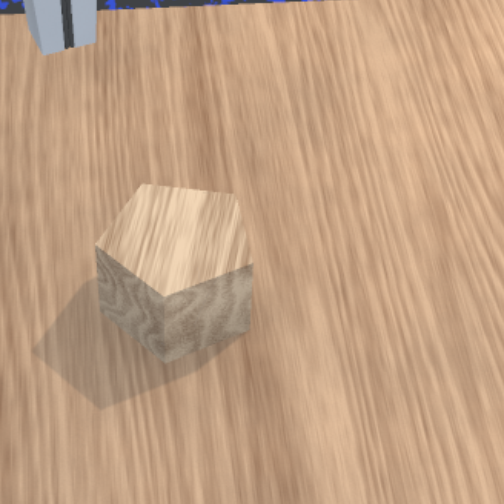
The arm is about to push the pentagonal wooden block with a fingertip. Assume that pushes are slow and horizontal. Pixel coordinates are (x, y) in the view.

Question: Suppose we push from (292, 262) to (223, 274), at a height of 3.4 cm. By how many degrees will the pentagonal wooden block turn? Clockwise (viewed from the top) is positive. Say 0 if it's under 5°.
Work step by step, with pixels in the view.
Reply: In the view, it goes mostly left.
The center of mass is at (178, 269). Projected to the push's height, it's at (178, 250).
The push's line passes below the center of mass.
Pushing left, below the center of mass, turns it clockwise.
Answer: 21
